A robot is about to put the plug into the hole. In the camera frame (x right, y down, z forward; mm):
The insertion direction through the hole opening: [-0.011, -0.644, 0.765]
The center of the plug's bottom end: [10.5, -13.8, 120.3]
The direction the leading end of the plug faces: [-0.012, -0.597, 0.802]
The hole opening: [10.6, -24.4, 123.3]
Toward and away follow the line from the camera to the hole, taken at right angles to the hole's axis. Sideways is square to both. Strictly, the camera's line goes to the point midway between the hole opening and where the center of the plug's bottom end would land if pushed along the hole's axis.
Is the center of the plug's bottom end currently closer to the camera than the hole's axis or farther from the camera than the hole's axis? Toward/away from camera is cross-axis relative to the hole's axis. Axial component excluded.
Farther
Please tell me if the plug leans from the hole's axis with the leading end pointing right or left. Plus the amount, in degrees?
Left, 0.7°
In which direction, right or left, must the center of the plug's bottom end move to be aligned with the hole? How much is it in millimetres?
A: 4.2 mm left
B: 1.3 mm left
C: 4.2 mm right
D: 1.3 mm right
D
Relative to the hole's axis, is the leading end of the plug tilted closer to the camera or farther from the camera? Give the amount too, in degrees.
Farther, 3.4°
